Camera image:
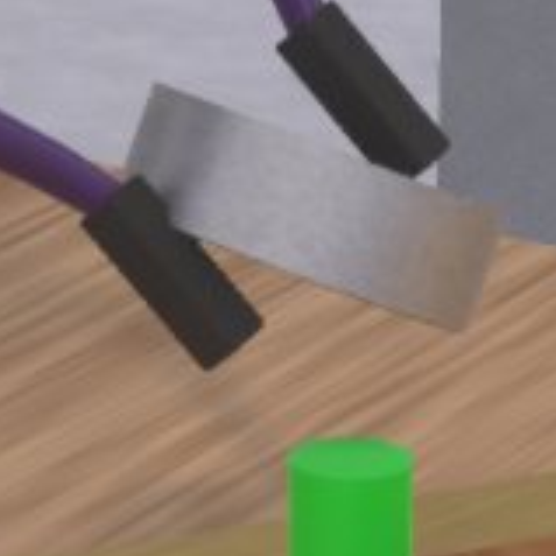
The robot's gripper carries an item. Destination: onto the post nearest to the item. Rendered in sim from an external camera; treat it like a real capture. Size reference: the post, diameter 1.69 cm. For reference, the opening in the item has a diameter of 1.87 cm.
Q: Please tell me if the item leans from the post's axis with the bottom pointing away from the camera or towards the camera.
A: towards

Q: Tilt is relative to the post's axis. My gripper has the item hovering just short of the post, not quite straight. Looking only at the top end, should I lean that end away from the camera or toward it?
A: Toward the camera.

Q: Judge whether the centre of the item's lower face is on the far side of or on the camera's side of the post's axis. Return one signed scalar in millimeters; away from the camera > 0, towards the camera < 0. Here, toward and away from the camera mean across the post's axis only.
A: 7

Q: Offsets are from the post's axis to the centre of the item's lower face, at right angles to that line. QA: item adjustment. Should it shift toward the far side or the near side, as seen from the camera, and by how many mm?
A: Near side, 7 mm

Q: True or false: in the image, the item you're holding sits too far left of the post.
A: True

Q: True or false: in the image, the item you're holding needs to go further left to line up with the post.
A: False

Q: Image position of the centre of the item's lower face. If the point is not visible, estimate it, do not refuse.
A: (289, 268)

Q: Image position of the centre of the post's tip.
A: (351, 458)

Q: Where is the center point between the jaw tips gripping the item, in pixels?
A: (331, 256)

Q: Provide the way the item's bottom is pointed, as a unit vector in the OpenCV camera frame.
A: [-0.35, 0.93, 0.14]

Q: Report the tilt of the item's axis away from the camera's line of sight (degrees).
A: 88°

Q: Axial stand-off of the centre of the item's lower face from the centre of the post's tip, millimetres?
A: 24 mm

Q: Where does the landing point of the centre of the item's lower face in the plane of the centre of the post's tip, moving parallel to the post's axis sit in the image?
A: (288, 438)
